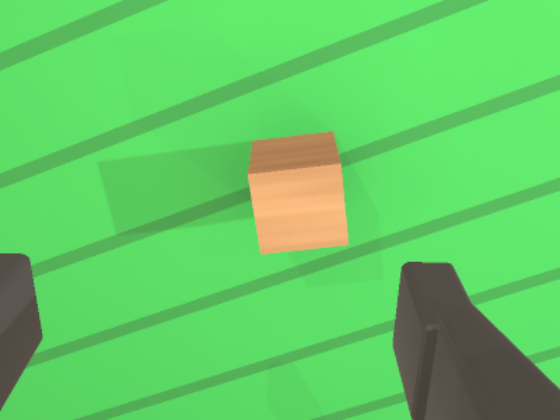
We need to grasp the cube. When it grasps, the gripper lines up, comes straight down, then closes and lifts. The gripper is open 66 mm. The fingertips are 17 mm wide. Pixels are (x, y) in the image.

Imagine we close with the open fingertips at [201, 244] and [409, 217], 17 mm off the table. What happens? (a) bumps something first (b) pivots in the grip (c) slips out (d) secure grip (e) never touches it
d
